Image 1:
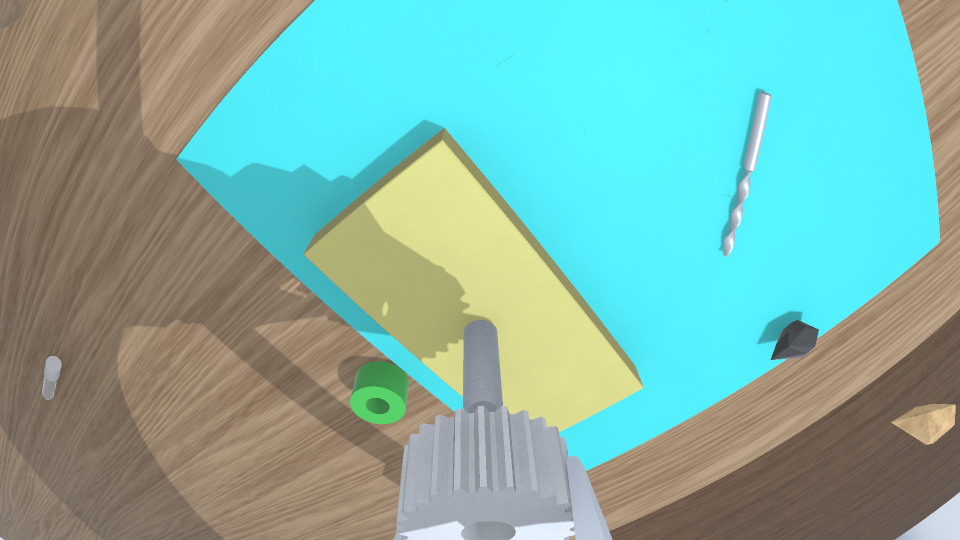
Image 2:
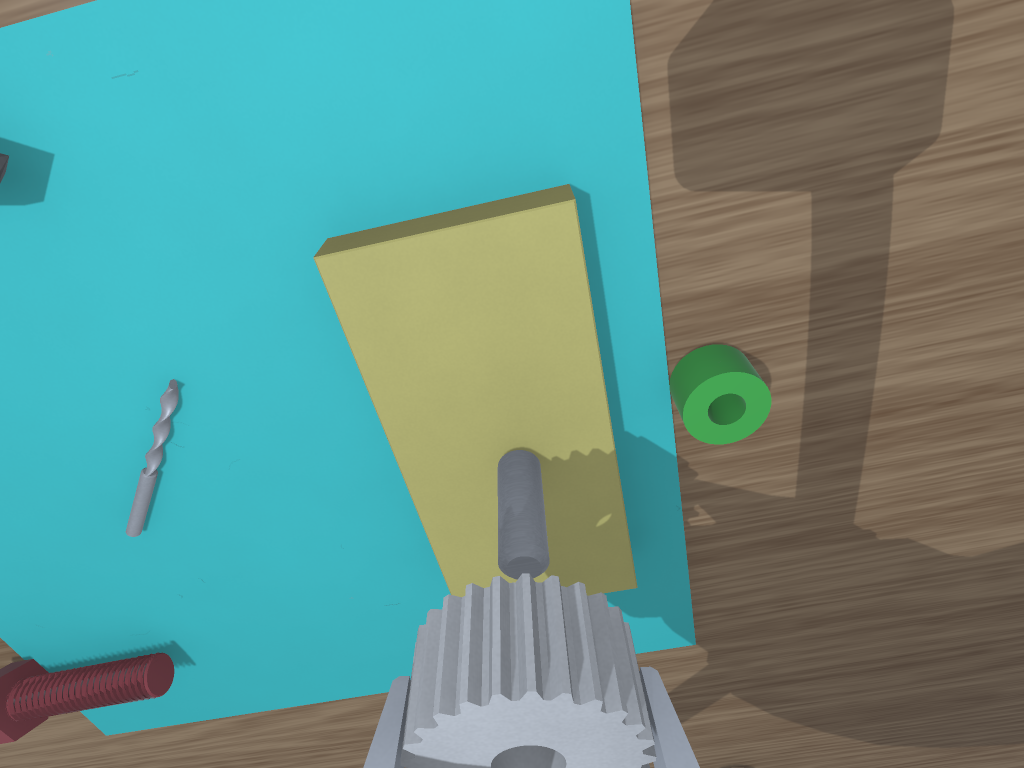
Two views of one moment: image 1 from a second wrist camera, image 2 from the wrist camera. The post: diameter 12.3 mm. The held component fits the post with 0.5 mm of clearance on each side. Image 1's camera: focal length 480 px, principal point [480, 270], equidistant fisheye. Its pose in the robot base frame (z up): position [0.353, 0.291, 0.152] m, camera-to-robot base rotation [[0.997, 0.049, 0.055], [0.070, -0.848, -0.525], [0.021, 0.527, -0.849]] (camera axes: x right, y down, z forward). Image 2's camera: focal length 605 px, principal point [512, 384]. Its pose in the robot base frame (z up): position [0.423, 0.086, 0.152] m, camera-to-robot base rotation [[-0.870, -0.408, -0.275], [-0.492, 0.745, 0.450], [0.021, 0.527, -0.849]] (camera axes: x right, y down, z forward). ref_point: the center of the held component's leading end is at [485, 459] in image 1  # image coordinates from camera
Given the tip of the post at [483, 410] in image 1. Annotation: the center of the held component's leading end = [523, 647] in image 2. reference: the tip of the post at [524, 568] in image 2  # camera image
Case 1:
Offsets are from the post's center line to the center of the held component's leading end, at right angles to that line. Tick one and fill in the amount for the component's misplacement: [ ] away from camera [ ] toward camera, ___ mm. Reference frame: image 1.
Toward camera, 1.5 mm
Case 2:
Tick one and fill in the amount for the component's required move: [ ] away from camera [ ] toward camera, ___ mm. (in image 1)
Away from camera, 1.5 mm
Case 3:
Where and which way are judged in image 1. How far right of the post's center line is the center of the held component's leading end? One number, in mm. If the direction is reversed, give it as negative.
0.2
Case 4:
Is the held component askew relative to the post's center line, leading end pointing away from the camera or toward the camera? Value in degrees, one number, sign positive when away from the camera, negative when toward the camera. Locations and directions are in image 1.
0.0
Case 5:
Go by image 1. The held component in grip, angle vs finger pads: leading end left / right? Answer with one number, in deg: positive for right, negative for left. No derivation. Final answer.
0.0
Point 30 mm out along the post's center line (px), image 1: [486, 493]
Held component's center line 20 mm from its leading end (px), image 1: [488, 522]
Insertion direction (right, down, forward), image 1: [-0.02, -0.53, 0.85]
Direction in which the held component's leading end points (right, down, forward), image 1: [-0.02, -0.53, 0.85]
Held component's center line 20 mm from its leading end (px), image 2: [527, 746]
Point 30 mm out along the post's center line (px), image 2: [529, 691]
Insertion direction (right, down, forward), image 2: [-0.02, -0.53, 0.85]
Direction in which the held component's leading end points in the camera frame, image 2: [-0.02, -0.53, 0.85]
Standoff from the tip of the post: 19.7 mm
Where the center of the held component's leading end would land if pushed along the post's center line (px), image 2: [520, 572]
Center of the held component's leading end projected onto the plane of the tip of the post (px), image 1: [483, 406]
